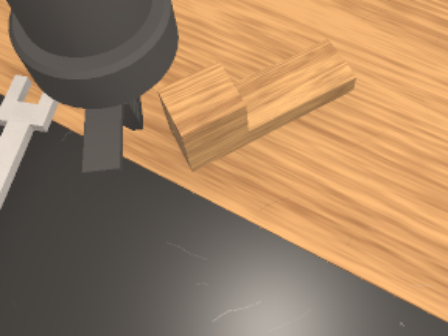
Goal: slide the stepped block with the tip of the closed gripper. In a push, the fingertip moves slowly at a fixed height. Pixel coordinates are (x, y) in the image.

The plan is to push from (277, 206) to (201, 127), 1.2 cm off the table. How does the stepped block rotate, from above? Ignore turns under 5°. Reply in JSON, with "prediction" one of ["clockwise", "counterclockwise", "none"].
{"prediction": "clockwise"}
